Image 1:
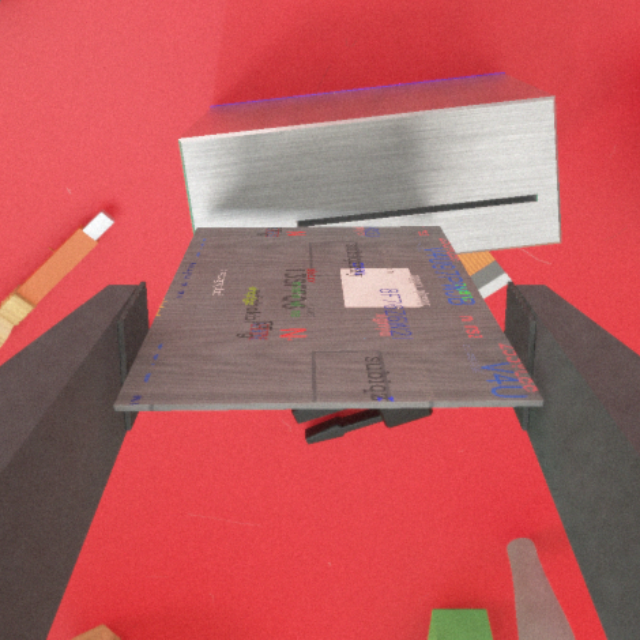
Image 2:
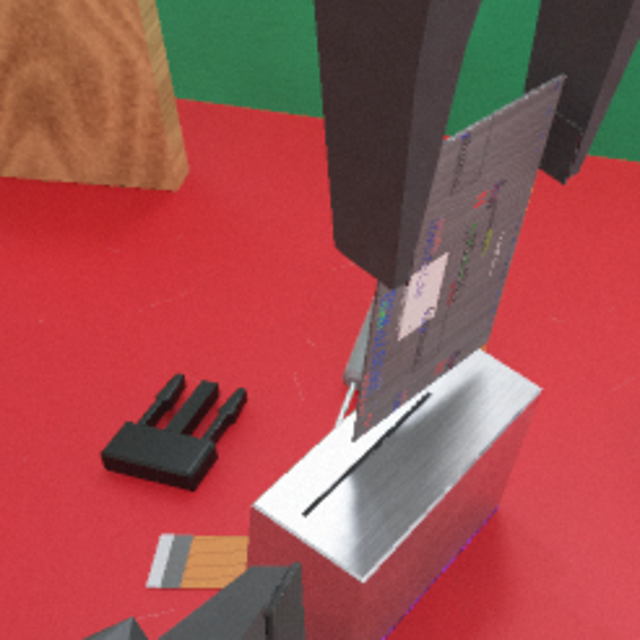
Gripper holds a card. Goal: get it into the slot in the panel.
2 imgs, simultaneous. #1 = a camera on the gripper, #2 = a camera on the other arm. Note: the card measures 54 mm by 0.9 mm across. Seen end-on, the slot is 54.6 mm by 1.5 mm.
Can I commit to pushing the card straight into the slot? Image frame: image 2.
Not yet. Twist the card 7 deg anticlockwise, as seen from its tail end. Shift the card 10 mm to the left and 20 mm toward the viewer. Then guide it straight in.
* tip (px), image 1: (318, 228)
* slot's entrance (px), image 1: (416, 211)
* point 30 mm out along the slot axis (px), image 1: (432, 248)
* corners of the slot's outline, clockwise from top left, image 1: (300, 220), (533, 195), (533, 201), (301, 227)
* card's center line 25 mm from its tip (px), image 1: (321, 262)
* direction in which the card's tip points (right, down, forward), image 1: [-0.03, -0.26, 0.96]
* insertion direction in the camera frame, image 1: [0.00, -0.27, 0.96]
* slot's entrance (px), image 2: (370, 450)
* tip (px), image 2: (423, 389)
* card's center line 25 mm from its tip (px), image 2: (438, 324)
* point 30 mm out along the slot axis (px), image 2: (386, 372)
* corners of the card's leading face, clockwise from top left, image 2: (354, 438), (482, 342), (485, 344), (357, 440)
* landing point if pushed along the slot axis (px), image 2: (419, 402)
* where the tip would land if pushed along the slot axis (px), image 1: (319, 222)
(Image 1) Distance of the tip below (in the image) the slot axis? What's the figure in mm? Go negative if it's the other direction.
3
